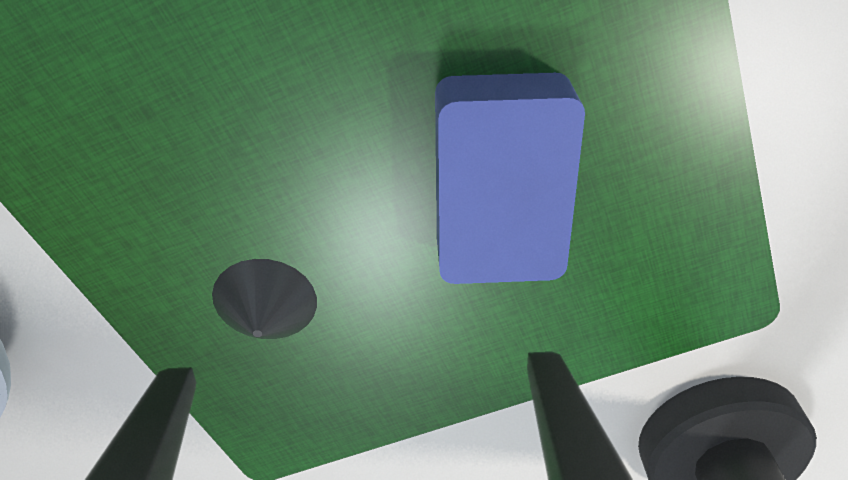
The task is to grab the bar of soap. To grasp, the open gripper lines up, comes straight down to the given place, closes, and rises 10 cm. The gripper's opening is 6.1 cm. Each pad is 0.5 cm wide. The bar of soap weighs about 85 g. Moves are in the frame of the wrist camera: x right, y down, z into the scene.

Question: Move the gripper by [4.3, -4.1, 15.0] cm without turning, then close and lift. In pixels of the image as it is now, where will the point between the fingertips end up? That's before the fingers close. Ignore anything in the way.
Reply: [503, 195]

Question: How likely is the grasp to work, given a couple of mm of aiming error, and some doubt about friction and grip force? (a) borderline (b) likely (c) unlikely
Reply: a

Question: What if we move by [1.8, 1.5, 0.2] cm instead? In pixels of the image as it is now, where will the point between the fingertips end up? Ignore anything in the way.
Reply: [457, 446]

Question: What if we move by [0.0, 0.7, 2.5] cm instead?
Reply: [371, 380]

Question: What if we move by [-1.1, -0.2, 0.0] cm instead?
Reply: [301, 359]

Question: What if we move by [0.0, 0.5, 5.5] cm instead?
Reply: [379, 351]
